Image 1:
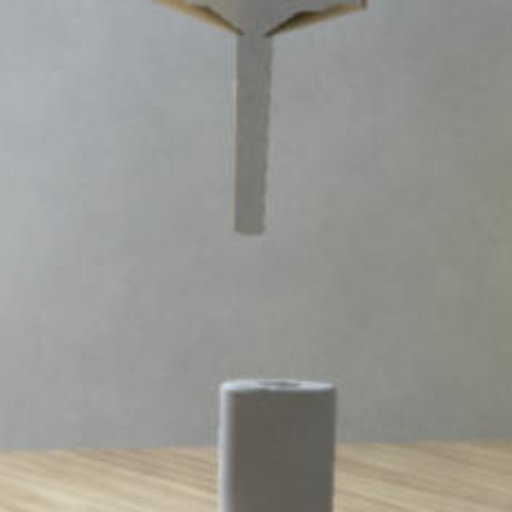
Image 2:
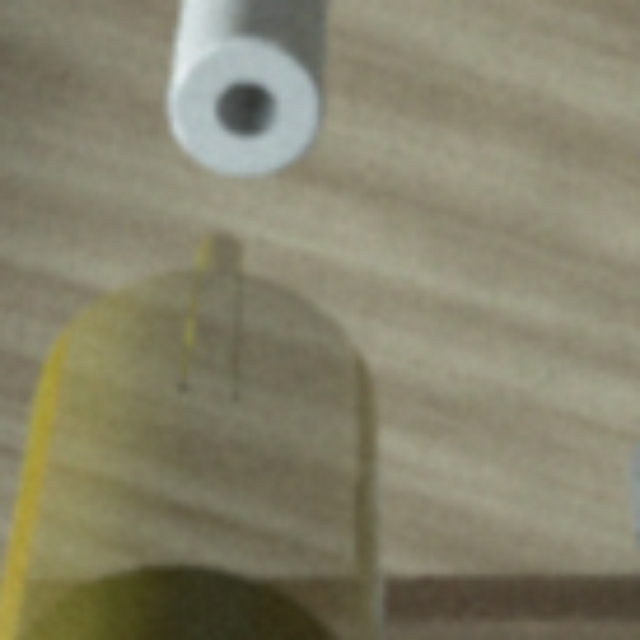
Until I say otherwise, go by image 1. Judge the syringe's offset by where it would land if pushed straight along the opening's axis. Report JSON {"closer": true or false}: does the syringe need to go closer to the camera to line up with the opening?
{"closer": false}
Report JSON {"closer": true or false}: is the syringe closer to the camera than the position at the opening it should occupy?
{"closer": true}
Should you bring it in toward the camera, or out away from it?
Out away from it
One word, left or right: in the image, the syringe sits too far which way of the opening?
left
